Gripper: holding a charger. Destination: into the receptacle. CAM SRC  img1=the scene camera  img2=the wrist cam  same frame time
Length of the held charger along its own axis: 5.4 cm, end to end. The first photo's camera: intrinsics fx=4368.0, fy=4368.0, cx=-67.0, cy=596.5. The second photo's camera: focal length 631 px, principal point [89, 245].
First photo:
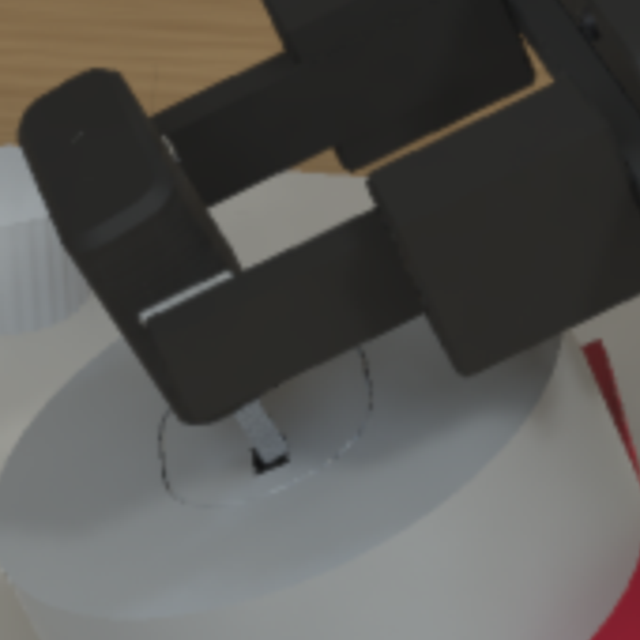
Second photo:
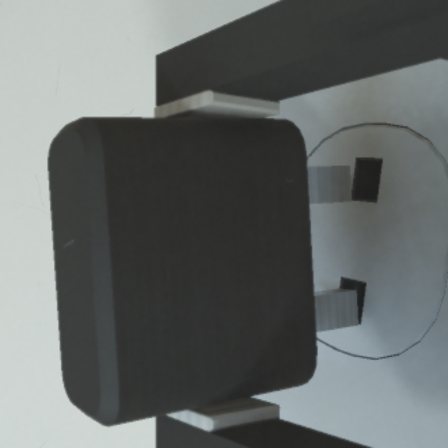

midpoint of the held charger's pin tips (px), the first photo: [256, 410]
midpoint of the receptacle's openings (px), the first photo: [264, 417]
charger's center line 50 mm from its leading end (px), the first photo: [98, 167]
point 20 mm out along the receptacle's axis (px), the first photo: [212, 312]
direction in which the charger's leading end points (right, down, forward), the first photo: [0.49, 0.67, 0.55]
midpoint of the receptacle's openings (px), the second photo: [358, 240]
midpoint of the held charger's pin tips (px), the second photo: [347, 245]
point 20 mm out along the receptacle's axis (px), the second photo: [279, 240]
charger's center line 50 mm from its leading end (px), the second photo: [95, 270]
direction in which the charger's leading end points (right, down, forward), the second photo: [0.91, -0.07, 0.41]
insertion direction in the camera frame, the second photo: [0.87, 0.00, 0.50]
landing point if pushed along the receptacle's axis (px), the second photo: [355, 245]
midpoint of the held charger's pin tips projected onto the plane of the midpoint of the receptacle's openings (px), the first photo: [261, 421]
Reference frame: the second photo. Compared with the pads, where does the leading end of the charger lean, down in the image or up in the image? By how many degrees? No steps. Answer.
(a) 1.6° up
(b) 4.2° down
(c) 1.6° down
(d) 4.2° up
d
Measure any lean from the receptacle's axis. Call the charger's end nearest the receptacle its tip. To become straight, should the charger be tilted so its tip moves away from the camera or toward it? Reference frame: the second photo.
It should be tilted so its tip moves away from the camera.
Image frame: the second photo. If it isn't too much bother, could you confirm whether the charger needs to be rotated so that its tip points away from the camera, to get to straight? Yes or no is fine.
Yes
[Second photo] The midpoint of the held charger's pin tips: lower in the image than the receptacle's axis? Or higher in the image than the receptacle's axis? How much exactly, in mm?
lower, 0.8 mm
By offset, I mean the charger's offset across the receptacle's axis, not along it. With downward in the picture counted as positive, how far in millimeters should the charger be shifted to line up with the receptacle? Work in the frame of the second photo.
-0.8 mm
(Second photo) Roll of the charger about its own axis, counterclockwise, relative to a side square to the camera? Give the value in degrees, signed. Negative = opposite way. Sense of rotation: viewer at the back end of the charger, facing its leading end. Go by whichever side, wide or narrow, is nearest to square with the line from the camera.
-4.7
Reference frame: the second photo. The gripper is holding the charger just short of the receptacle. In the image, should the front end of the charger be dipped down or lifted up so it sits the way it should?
down
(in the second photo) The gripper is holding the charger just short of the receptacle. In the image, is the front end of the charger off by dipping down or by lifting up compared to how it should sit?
up
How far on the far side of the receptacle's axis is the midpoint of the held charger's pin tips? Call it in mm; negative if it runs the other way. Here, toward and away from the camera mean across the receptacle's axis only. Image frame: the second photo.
+0.6
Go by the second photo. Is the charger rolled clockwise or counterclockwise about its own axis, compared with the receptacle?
counterclockwise
